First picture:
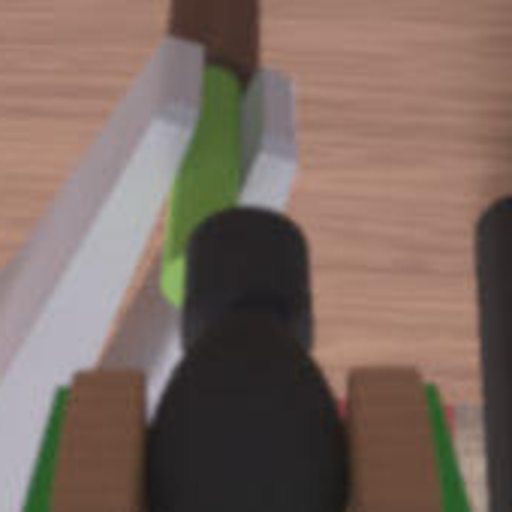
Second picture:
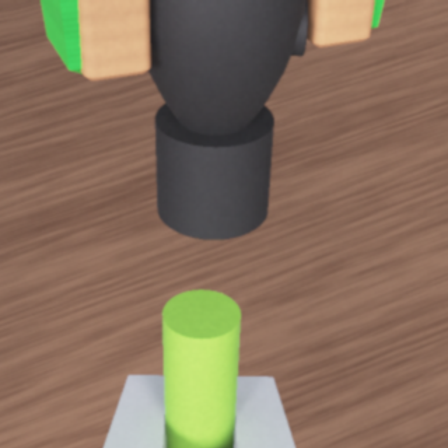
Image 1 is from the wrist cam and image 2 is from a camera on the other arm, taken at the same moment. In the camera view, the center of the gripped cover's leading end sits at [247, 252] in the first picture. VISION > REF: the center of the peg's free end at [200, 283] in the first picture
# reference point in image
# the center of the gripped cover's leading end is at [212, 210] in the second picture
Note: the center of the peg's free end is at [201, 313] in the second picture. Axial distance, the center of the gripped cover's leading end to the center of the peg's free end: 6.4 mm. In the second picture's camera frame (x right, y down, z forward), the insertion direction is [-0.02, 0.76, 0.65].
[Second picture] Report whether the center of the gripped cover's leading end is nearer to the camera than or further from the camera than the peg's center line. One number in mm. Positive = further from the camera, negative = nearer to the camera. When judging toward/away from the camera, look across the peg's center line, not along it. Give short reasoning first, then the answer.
The second picture: leading end at [212, 210], peg at [201, 313]
The first picture: leading end at [247, 252], peg at [200, 283]
Let g be the gap along the axis, d the offset away from the second picture's camera, and s the offset to the right in the second picture
s ≈ 1.1 mm
In the second picture it looks 12.4 mm out along the axis: 0.78 g + 0.63 d = 12.4
In the first picture it looks -3.3 mm out along the axis: 0.69 g - 0.68 d + 0.23 s = -3.3
Solving: g = 6.4 mm, d = 11.7 mm
Answer: +11.7
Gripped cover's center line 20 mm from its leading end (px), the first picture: [246, 406]
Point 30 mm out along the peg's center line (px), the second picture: [205, 61]
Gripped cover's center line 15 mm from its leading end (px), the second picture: [215, 92]
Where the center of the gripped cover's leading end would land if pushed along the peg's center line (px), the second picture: [211, 254]
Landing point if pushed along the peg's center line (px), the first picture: [247, 211]
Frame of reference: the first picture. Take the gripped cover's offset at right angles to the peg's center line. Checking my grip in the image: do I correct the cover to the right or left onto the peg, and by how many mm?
Left, 5.1 mm
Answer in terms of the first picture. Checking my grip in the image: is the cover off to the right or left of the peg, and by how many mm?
Right, 5.1 mm
